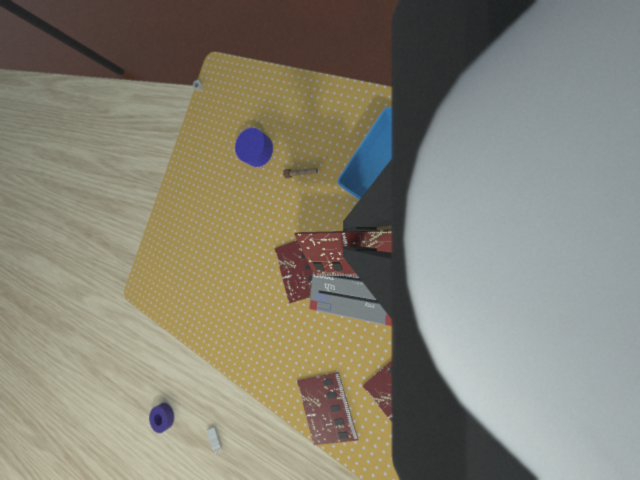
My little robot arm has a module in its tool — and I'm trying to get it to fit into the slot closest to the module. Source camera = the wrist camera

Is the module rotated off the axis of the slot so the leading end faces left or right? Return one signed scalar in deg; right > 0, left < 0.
-5

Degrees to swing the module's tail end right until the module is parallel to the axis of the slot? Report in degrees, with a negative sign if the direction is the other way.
-5

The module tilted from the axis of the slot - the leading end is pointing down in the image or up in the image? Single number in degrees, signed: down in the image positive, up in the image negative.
32

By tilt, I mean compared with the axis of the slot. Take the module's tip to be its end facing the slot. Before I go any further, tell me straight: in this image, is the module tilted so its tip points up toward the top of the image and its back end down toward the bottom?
No

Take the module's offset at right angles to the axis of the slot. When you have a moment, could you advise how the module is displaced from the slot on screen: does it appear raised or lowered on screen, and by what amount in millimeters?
Raised, 4.3 mm

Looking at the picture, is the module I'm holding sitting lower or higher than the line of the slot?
higher

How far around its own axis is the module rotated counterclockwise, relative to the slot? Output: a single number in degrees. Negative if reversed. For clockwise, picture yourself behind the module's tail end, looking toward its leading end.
9
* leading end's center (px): (360, 275)
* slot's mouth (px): (361, 279)
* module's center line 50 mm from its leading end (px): (350, 236)
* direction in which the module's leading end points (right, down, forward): [0.22, 0.59, 0.78]

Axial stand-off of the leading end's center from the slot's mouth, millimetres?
Hard to tell when looking along the axis: roughly 0 to 21 mm. A look from the side would settle it.
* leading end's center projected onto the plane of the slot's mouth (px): (364, 274)
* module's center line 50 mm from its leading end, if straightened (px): (339, 280)
